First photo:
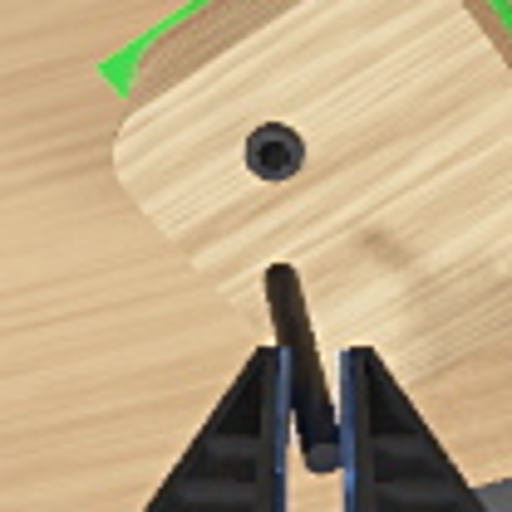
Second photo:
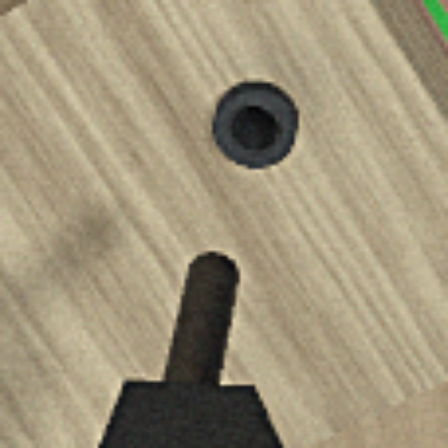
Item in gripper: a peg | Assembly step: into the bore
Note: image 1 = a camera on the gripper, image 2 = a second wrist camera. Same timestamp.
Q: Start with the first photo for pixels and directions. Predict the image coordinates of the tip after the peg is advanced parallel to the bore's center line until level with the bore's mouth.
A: (284, 160)
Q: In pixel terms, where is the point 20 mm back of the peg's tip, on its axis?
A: (300, 360)
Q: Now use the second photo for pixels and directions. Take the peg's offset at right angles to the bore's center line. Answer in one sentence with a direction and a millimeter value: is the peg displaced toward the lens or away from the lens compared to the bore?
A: It is displaced 1.9 mm away from the lens.
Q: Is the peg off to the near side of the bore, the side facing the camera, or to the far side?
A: far
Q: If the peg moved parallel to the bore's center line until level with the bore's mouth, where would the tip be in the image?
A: (248, 143)
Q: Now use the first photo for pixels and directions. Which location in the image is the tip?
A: (280, 277)
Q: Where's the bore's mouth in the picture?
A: (274, 157)
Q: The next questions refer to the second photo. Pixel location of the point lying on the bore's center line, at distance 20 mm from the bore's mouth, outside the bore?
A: (236, 199)
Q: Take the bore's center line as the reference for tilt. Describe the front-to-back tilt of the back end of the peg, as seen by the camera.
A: Leaning away from the camera
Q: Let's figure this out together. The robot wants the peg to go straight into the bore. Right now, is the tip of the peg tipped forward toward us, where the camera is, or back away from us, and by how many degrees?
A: Forward toward us, 9 degrees.
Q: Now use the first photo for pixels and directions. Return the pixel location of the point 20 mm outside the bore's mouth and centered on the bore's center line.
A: (270, 220)
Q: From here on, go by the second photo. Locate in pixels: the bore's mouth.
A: (254, 130)
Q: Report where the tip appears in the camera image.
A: (213, 274)
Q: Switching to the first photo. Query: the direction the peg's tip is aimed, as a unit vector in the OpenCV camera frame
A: [-0.16, -0.39, 0.91]
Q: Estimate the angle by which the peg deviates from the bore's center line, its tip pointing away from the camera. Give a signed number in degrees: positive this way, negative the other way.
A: 1
